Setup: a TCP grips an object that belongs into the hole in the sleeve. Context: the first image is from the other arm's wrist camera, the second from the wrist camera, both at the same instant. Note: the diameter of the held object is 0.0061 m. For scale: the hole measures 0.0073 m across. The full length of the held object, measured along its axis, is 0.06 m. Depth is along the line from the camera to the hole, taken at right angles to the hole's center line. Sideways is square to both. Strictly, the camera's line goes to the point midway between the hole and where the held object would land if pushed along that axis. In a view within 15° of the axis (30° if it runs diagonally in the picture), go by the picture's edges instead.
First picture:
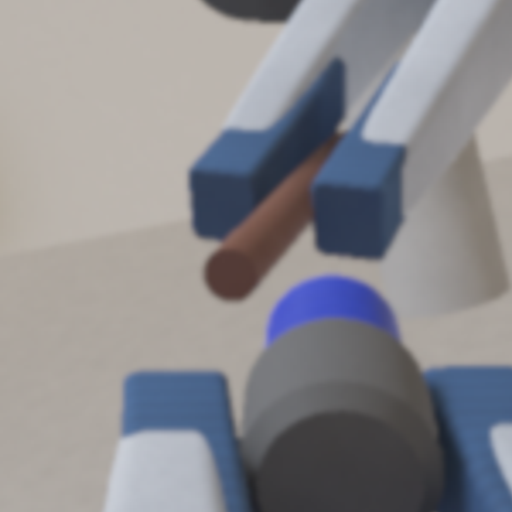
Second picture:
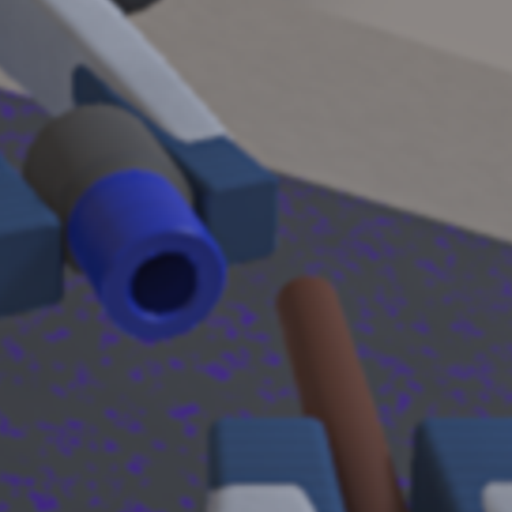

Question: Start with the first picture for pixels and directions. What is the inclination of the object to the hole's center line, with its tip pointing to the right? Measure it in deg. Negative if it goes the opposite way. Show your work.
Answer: Tip at (229, 275)
30 mm back along its center line: (297, 203)
If it were straight, that would be at (242, 197)
The difference has a component of 54.8 px to the right
At about 7.85 px/mm, that's 54.8 / 7.85 = 7.0 mm
Its back end leans asin(7.0 / 30) = 13° that way, so its tip points to the left
Final answer: -13

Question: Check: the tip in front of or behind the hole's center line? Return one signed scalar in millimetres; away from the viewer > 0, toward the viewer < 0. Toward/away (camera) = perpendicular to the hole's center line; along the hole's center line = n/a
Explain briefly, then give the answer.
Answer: The first picture: tip at (229, 275), hole at (332, 336)
The second picture: tip at (305, 302), hole at (165, 286)
Let g be the gap along the axis, d the offset away from the first picture's camera, and s the offset to the right in the first picture
s ≈ -10.8 mm
In the first picture it looks 6.8 mm out along the axis: 0.38 g - 0.92 d - 0.1 s = 6.8
In the second picture it looks 8.6 mm out along the axis: 0.56 g + 0.74 d - 0.36 s = 8.6
Solving: g = 10.8 mm, d = -1.8 mm
Final answer: -1.8

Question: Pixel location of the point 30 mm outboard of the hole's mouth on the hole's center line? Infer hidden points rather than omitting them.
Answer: (328, 242)

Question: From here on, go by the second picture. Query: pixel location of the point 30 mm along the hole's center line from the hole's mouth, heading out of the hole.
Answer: (273, 455)

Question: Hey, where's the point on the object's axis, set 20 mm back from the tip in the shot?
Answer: (342, 424)

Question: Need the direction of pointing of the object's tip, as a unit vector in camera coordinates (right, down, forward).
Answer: [-0.14, -0.49, 0.86]

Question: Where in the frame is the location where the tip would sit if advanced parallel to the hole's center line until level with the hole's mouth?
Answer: (266, 251)

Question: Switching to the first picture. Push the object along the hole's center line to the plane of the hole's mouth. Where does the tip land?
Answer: (223, 312)

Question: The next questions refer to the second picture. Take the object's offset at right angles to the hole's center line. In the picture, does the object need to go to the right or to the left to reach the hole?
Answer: It needs to go to the left.
